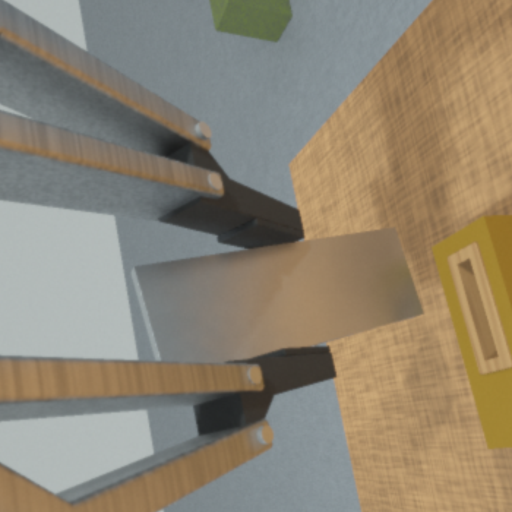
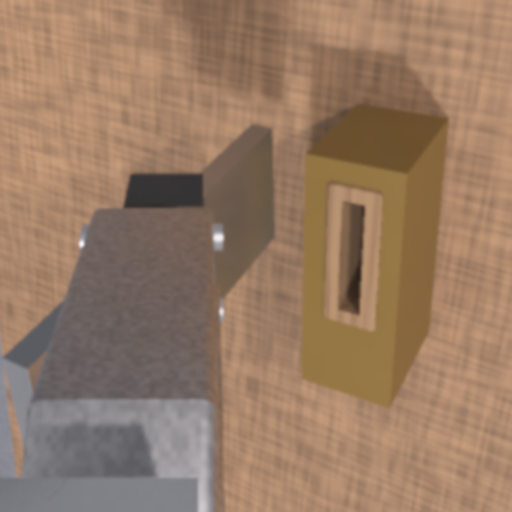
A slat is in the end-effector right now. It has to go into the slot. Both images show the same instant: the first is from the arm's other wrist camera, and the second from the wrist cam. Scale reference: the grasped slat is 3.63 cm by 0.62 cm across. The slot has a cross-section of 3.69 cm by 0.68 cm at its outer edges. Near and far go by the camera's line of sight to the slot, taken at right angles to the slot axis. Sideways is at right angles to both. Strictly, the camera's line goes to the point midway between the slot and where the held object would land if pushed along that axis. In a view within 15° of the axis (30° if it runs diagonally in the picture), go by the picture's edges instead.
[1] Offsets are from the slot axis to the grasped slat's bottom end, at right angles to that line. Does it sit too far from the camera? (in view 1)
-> Yes.
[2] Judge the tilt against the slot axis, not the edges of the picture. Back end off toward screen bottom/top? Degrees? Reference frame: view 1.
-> Toward screen bottom, 5.7°
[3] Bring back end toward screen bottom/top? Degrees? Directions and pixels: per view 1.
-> Toward screen top, 5.7°
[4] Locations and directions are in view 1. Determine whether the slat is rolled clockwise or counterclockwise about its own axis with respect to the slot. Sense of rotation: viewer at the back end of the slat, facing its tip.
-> clockwise
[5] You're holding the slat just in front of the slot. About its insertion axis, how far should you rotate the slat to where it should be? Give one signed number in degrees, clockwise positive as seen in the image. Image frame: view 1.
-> -1.5°
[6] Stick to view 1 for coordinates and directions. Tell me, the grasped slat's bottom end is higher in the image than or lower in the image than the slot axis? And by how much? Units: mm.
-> 17 mm higher
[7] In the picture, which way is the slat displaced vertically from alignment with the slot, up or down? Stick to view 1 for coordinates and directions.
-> Up
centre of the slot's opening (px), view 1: (477, 309)
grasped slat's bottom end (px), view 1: (405, 272)
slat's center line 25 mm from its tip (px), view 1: (354, 283)
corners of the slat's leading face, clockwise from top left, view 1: (386, 232), (395, 226), (424, 313), (415, 317)
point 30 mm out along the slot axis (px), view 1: (413, 318)
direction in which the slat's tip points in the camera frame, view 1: [0.82, -0.22, 0.53]
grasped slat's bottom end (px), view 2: (264, 182)
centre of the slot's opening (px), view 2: (351, 259)
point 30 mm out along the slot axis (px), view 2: (309, 315)
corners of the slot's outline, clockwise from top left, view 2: (342, 200), (365, 205), (359, 315), (337, 309)
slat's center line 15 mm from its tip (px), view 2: (238, 209)
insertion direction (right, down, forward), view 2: [0.51, -0.36, 0.78]
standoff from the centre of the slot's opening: 8 mm
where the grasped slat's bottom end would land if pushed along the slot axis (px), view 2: (275, 170)
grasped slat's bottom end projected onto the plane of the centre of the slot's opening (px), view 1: (420, 271)
